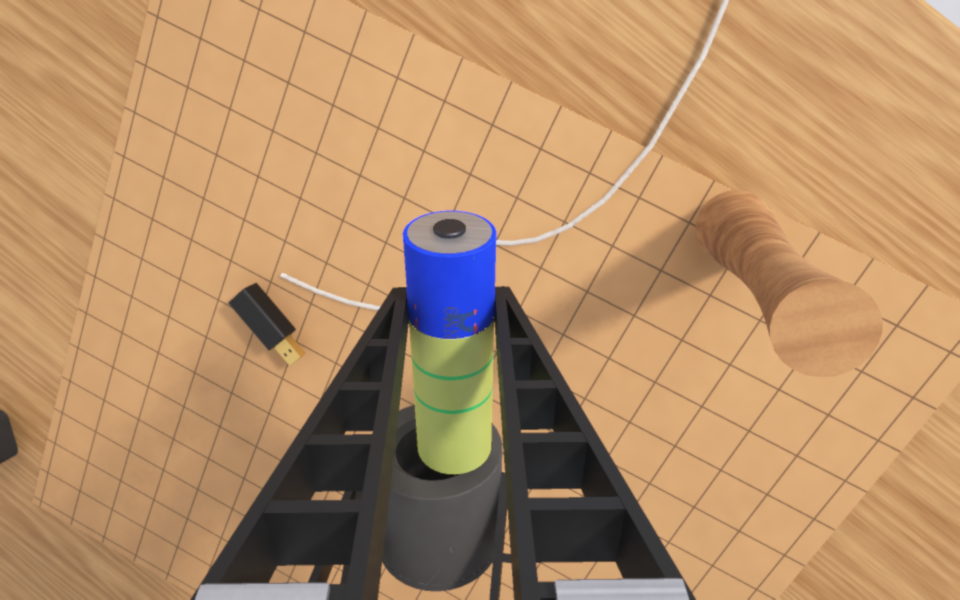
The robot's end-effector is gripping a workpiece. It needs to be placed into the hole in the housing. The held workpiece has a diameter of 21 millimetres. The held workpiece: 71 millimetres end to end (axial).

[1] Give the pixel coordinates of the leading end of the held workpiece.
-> (454, 446)

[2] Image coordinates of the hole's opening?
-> (434, 445)

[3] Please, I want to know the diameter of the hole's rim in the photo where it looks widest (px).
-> 78

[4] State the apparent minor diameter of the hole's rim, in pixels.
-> 56

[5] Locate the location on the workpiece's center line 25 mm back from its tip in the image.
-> (453, 381)

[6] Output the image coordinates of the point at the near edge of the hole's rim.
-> (435, 475)

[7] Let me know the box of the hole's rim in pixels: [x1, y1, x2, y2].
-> [395, 419, 473, 475]

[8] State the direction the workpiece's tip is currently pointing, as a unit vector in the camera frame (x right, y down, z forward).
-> [0.00, 0.81, 0.59]

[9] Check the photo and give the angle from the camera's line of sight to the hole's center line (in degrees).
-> 45

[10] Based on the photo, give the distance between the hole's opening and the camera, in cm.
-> 19.8 cm

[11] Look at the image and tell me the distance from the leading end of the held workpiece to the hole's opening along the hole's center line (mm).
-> 4.1

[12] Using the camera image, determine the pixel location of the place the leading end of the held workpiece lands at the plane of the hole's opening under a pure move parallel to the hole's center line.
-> (454, 456)

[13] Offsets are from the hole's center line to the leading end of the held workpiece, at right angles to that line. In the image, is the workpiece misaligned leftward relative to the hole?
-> No

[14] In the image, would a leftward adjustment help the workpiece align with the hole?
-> Yes

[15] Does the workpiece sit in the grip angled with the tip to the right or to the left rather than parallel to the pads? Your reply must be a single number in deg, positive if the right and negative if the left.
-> 0

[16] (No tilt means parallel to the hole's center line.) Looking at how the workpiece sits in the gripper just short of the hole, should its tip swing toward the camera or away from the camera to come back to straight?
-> Its tip should swing 3° toward the camera.

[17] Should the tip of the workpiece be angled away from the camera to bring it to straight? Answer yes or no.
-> no

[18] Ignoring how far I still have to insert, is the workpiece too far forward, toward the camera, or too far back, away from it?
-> It's too far forward.

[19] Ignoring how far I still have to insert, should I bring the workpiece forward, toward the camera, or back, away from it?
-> I should bring it back.
